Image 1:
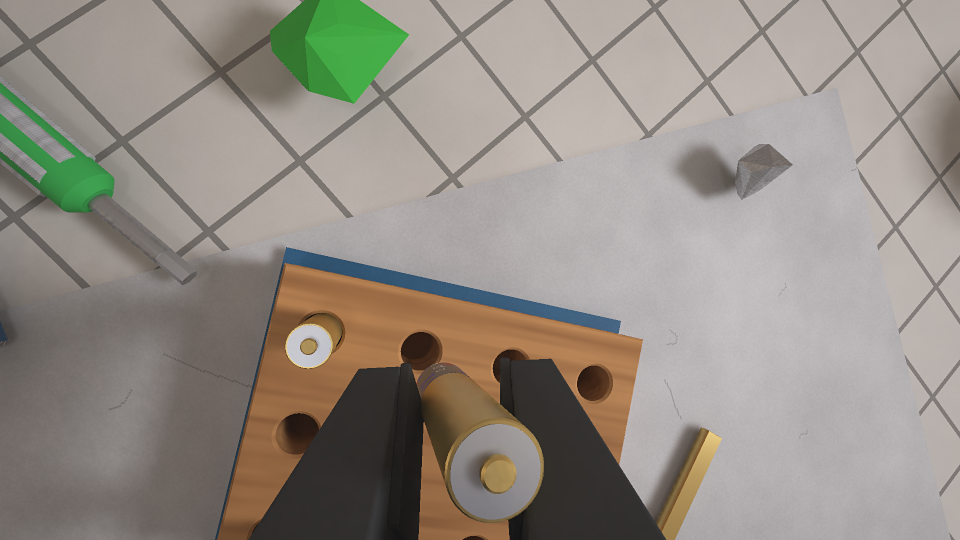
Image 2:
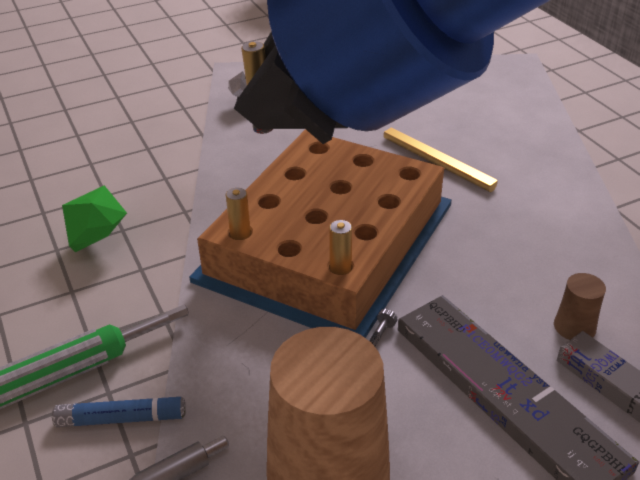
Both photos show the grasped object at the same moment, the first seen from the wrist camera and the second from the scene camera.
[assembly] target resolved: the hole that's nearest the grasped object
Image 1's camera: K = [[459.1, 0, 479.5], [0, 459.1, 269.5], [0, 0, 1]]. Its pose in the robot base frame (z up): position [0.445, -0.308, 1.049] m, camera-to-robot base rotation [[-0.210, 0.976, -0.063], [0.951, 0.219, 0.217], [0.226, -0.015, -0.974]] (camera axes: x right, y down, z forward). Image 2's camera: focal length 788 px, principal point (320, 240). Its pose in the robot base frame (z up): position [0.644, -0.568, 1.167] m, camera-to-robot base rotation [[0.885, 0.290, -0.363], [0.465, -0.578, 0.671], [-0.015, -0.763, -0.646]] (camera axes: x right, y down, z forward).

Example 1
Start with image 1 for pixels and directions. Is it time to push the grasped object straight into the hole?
No. Swing the grasped object's tail end 3° down in the image, pivoting on its tip. Then guide it straight in.
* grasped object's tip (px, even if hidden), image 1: (442, 389)
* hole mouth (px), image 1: (420, 351)
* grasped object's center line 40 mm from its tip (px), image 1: (487, 458)
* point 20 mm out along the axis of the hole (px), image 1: (428, 364)
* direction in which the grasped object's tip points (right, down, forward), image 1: [-0.21, 0.06, 0.98]
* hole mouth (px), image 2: (268, 201)
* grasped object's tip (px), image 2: (263, 128)
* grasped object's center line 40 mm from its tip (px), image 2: (253, 54)
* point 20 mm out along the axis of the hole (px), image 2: (266, 170)
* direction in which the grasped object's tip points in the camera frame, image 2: [0.07, 0.76, 0.65]
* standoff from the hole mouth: 45.1 mm
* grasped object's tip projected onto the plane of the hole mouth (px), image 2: (268, 201)
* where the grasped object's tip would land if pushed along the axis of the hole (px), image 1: (419, 352)

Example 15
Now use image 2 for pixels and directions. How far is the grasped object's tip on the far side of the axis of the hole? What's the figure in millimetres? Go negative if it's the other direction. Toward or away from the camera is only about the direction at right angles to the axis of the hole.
-0.3

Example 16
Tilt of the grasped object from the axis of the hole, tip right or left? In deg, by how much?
right, 3°

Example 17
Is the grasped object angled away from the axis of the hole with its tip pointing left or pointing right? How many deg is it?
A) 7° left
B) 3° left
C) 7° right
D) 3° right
D
